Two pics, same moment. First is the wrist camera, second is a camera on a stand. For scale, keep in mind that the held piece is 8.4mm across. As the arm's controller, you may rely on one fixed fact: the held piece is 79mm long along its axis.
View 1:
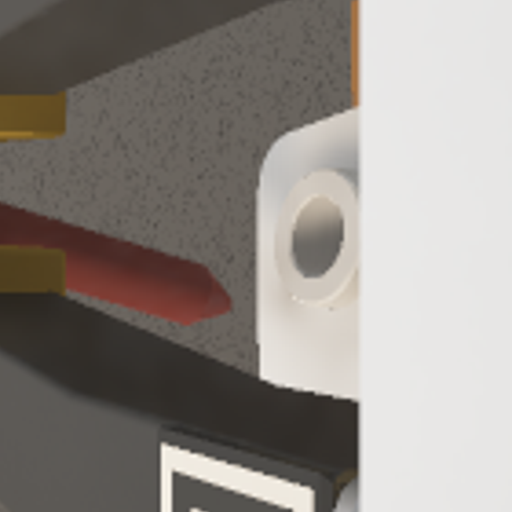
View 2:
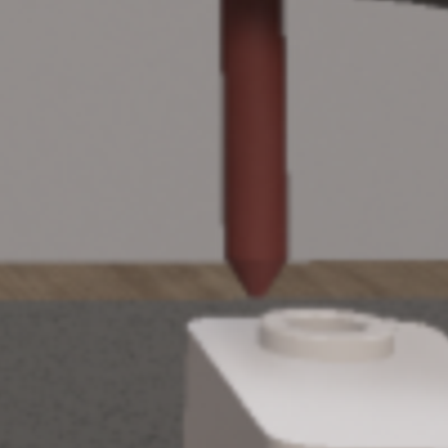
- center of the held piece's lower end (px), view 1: (228, 305)
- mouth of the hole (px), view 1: (315, 235)
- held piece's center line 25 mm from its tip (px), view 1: (53, 251)
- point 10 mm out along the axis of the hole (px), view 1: (243, 225)
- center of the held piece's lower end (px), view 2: (256, 297)
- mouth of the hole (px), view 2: (327, 323)
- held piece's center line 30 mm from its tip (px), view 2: (253, 62)
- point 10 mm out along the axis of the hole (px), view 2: (330, 247)
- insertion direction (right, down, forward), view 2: [-0.03, 1.00, 0.08]
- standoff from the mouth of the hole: 5.0 mm
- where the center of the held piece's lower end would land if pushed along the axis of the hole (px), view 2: (255, 335)
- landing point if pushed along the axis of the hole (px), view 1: (262, 309)
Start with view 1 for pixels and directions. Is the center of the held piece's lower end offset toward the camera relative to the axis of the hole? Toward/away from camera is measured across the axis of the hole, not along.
no
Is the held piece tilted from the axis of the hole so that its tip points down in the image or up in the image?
down
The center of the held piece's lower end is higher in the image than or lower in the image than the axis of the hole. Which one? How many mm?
lower, 10.4 mm
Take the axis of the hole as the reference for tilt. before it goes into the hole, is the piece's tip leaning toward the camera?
yes
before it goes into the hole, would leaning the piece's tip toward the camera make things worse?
yes
